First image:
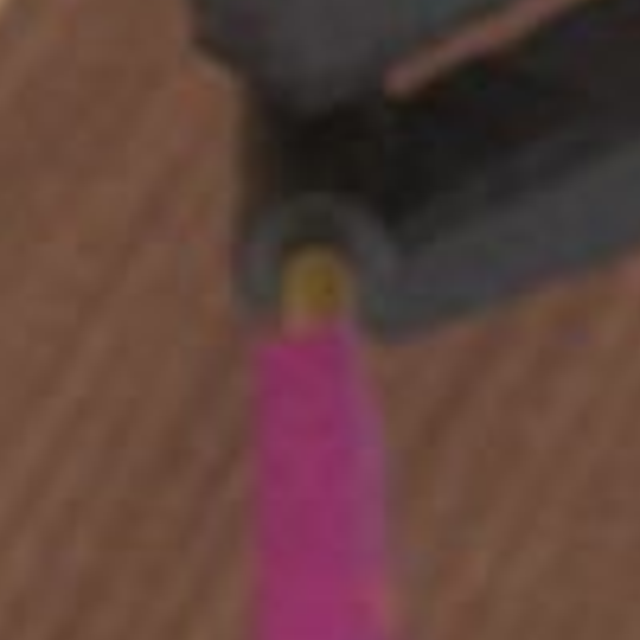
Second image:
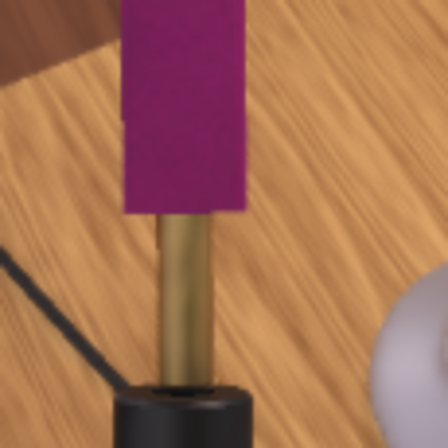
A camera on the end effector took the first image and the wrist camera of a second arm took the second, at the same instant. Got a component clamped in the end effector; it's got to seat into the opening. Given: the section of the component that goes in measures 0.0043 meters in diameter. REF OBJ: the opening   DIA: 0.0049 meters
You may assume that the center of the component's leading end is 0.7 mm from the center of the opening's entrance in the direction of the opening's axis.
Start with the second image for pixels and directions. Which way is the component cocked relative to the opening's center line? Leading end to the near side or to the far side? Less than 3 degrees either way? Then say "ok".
ok
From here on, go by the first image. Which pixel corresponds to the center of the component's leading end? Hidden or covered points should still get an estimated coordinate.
(317, 273)
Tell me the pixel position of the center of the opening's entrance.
(316, 270)
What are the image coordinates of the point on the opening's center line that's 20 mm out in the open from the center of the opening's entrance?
(320, 461)
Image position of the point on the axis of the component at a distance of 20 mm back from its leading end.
(322, 467)
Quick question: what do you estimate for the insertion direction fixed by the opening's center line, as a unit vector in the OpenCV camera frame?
[-0.03, -0.45, 0.89]
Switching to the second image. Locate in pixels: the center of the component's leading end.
(185, 382)
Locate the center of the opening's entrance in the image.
(183, 391)
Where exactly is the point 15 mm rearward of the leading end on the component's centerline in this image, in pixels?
(184, 185)
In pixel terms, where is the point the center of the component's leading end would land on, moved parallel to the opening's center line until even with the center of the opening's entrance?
(185, 392)
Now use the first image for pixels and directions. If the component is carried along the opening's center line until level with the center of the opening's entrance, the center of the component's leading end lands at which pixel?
(317, 267)
